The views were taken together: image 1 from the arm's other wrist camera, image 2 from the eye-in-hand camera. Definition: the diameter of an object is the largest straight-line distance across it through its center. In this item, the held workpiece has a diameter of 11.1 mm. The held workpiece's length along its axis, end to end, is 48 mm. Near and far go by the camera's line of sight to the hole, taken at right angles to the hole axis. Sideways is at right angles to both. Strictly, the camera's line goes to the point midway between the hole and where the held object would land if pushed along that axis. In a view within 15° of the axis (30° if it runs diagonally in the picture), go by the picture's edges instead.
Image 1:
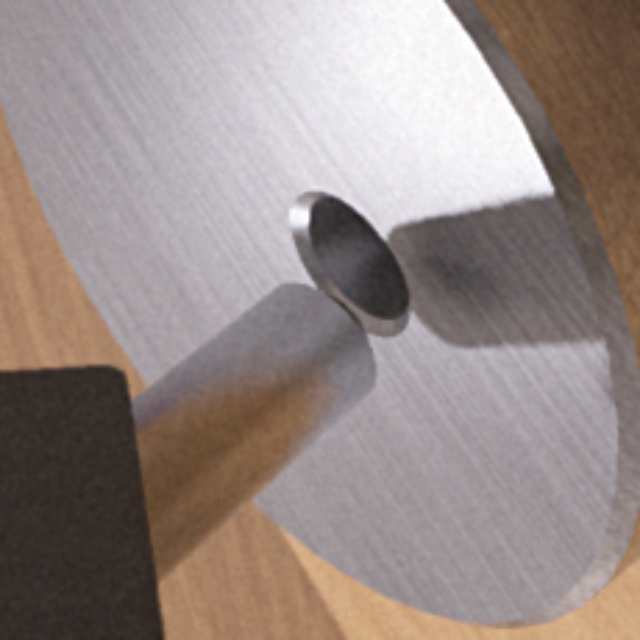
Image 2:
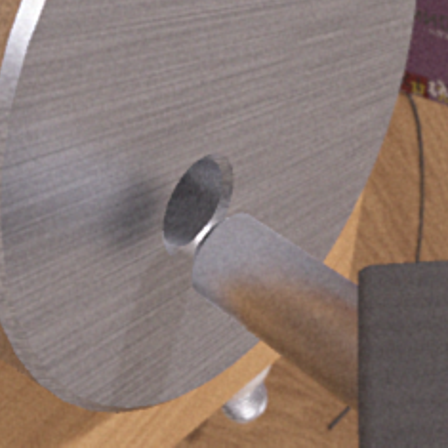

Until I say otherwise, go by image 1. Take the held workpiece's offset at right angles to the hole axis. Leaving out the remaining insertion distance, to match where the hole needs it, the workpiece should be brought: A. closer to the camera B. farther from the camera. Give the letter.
B

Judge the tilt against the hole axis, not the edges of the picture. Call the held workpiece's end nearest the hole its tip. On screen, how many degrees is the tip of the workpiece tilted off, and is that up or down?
5°, up

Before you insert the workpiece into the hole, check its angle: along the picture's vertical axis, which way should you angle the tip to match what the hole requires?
Down

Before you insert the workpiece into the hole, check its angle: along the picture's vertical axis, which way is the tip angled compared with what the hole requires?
Up

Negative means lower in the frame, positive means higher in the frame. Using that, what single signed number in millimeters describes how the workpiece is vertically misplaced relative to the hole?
-4.0 mm

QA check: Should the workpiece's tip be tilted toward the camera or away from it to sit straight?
The tip should be tilted 6° toward the camera.
